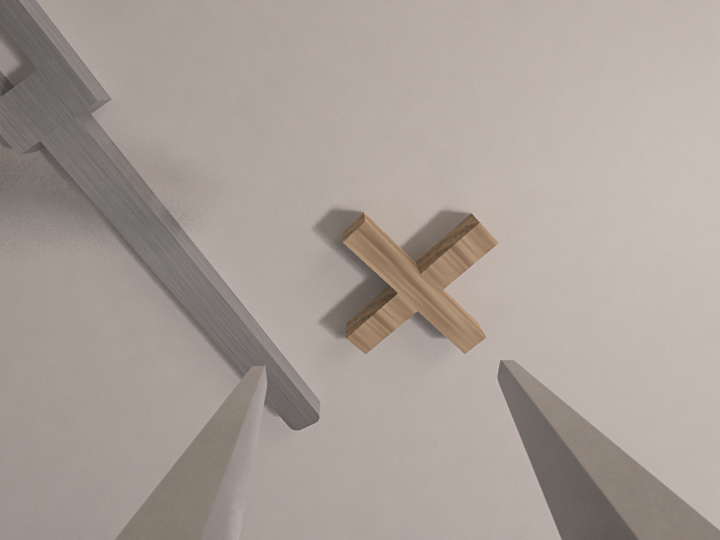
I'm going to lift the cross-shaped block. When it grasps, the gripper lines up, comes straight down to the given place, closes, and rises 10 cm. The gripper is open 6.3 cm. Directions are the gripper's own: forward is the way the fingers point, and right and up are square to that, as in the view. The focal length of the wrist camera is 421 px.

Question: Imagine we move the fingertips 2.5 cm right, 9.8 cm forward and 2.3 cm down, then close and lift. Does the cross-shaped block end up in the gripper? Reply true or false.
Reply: true

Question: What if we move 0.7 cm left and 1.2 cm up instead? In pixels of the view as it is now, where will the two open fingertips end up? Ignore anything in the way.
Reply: [234, 336] and [479, 331]

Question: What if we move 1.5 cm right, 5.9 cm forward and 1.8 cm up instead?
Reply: [328, 235] and [492, 233]
